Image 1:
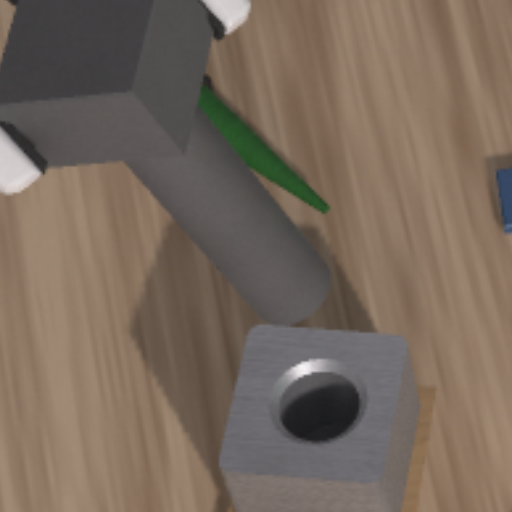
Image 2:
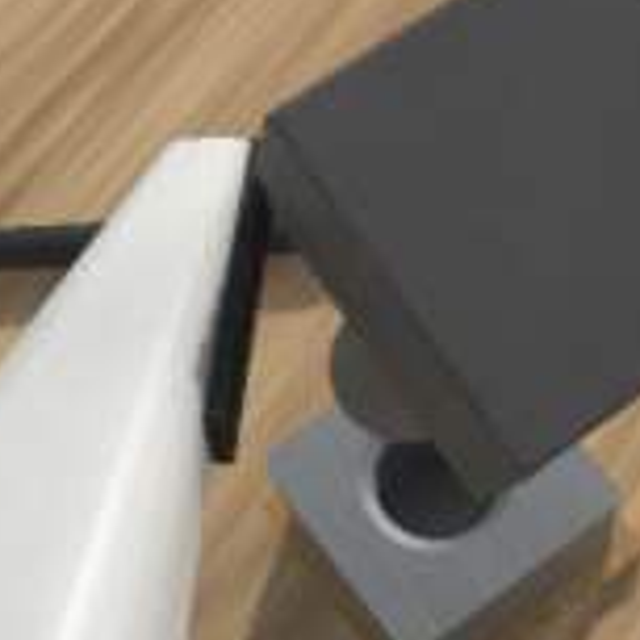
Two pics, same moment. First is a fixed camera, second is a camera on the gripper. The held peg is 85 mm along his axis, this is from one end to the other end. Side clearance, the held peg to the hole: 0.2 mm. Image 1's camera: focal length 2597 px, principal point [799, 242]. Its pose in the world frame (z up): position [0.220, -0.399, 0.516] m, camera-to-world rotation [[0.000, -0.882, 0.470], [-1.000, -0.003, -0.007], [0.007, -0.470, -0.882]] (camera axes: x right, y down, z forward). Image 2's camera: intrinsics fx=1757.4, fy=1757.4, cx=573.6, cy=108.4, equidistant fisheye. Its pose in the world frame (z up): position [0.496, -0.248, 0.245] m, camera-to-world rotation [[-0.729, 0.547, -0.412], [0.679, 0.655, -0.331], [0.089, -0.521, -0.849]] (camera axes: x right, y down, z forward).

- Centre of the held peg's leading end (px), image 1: [291, 288]
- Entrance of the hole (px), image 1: [318, 401]
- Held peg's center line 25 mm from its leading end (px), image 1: [234, 220]
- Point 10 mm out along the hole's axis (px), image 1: [311, 376]
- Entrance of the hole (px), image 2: [436, 475]
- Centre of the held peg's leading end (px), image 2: [403, 367]
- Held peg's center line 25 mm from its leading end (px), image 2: [435, 330]
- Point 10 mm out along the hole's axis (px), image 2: [431, 453]
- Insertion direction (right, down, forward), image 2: [-0.01, 0.47, 0.88]
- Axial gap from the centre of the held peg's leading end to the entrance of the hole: 0.0422 m
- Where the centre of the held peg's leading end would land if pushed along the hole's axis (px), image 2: [427, 475]
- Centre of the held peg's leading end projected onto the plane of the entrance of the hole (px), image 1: [321, 398]

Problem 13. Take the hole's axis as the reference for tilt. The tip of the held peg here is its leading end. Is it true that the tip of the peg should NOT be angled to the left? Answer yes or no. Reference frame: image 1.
no
